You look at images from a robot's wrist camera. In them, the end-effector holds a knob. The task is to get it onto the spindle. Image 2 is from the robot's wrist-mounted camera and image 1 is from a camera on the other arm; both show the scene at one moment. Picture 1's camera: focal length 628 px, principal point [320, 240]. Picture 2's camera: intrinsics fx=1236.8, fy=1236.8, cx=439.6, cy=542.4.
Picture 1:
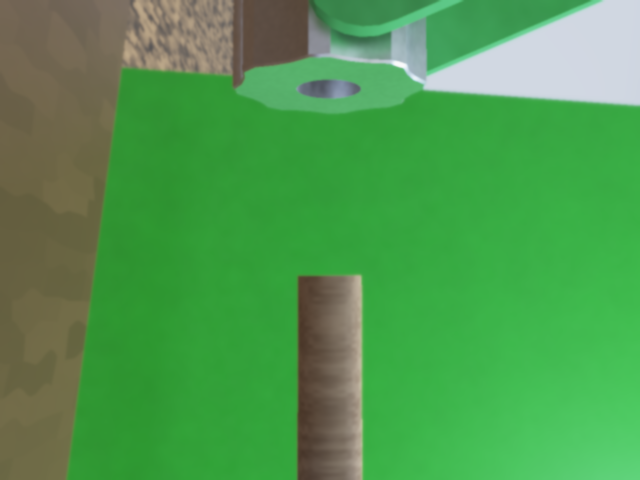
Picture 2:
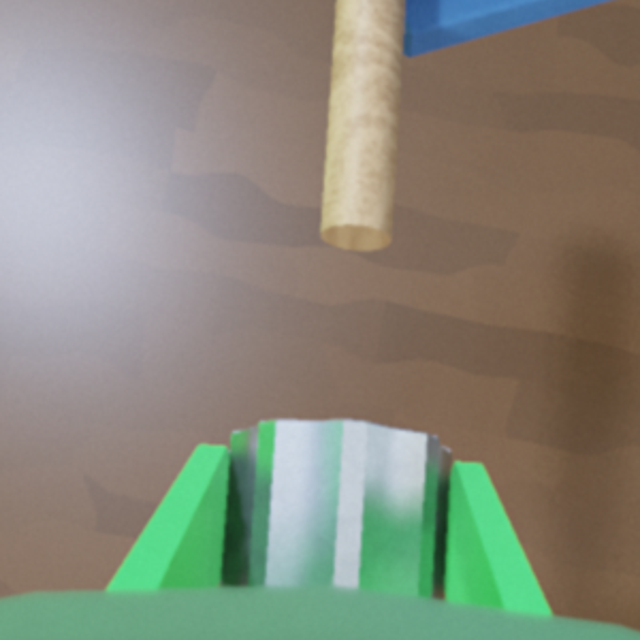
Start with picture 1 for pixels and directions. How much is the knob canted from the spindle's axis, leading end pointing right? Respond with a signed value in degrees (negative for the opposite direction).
0
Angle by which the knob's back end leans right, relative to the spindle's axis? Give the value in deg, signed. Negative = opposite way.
0
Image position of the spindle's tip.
[329, 275]
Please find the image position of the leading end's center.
[328, 89]
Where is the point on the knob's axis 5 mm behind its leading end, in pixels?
[328, 54]
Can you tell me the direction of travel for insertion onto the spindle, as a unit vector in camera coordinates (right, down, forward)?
[0.00, 1.00, -0.06]
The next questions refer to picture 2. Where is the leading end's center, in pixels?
[342, 442]
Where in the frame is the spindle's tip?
[356, 237]
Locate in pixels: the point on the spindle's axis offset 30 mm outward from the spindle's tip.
[340, 476]
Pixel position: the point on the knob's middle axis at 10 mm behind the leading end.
[337, 524]
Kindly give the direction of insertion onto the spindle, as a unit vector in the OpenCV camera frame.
[0.05, -0.99, 0.12]
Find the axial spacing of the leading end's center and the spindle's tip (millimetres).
25.8
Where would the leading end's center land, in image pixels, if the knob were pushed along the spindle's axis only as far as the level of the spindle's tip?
[355, 237]
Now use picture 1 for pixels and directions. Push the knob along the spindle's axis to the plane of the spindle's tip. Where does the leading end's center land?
[329, 275]
